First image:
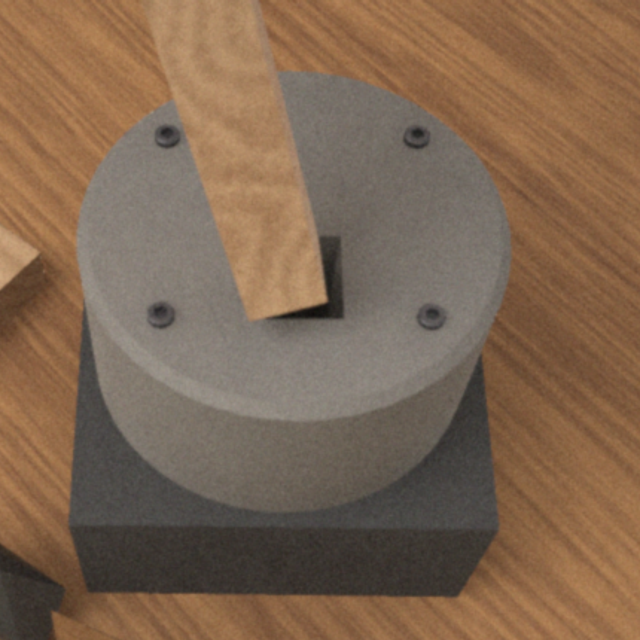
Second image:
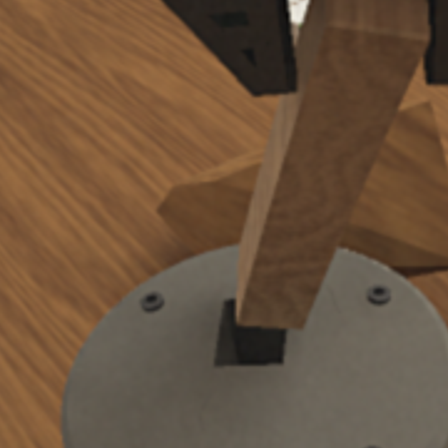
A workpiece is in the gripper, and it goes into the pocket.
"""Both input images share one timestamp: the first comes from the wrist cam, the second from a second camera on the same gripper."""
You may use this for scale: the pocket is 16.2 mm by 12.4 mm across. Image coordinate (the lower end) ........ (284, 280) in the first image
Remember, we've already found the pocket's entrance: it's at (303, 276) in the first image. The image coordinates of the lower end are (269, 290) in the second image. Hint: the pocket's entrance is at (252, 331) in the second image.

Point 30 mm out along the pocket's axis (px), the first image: (322, 131)
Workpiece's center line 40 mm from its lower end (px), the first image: (211, 28)
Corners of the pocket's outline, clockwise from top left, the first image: (263, 235), (340, 235), (344, 319), (264, 319)
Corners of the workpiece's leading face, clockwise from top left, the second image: (241, 253), (300, 258), (299, 328), (238, 323)
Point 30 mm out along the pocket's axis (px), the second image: (227, 209)
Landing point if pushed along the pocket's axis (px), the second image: (273, 310)
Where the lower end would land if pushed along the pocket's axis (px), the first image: (282, 302)
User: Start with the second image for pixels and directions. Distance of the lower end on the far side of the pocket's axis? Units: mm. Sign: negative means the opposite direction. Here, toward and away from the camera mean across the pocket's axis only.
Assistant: +4
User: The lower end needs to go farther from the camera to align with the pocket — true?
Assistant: No
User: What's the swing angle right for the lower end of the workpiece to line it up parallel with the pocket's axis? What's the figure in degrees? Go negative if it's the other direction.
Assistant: +13
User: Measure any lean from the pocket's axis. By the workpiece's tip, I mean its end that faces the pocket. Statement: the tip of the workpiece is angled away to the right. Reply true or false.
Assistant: false
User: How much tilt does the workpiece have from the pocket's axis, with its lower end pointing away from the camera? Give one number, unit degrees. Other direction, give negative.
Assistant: +17
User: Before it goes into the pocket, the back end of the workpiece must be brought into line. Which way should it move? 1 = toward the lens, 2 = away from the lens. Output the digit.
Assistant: 2
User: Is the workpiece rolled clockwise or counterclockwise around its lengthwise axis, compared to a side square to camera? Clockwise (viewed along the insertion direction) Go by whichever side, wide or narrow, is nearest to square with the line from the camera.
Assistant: Counterclockwise
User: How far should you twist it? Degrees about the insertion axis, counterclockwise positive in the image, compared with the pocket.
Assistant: -4
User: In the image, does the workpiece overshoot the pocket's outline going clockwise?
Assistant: No.
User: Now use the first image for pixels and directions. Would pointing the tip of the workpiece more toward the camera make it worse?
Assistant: Yes
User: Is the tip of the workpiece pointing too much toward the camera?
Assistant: Yes
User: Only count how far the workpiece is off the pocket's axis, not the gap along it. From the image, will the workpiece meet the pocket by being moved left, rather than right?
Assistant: No
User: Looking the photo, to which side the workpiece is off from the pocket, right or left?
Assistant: Left
